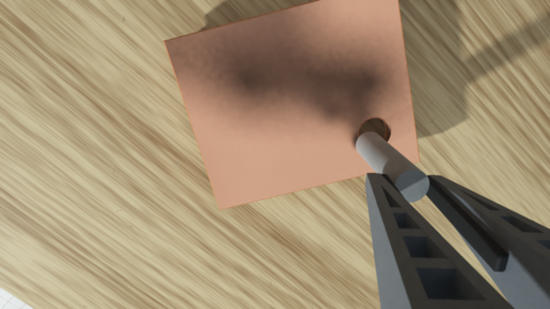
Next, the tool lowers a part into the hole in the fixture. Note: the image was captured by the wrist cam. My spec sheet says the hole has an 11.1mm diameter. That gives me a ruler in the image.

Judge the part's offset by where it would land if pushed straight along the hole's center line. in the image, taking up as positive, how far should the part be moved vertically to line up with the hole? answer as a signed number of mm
+3.4 mm
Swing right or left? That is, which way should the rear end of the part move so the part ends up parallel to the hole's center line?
Left
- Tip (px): [368, 144]
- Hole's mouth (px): [374, 133]
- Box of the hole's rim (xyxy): [359, 118, 389, 147]
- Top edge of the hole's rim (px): [375, 118]
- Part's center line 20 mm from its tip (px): [387, 162]
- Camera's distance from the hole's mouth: 14.5 cm
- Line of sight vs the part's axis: 24°
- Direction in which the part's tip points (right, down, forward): [-0.07, -0.32, 0.95]
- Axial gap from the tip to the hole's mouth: 2.4 mm
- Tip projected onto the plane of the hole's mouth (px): [367, 142]
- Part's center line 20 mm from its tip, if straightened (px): [385, 163]
